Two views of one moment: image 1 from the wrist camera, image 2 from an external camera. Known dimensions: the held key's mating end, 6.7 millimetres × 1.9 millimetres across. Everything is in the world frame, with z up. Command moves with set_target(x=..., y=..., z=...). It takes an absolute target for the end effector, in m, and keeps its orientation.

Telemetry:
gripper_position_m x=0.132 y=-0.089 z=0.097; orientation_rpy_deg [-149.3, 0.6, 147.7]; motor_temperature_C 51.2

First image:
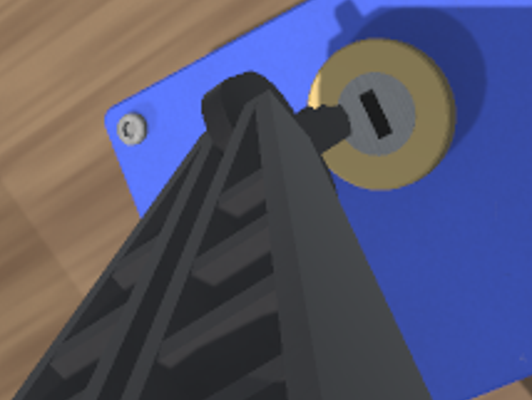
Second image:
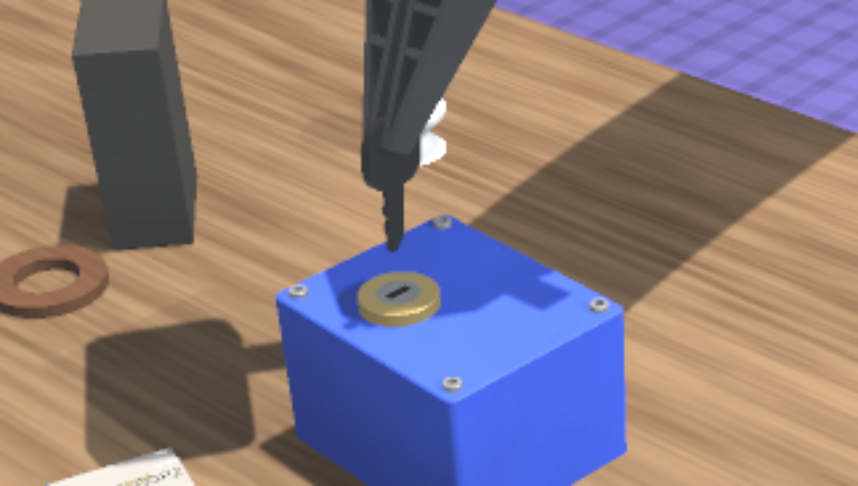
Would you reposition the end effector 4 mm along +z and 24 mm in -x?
set_target(x=0.108, y=-0.089, z=0.101)
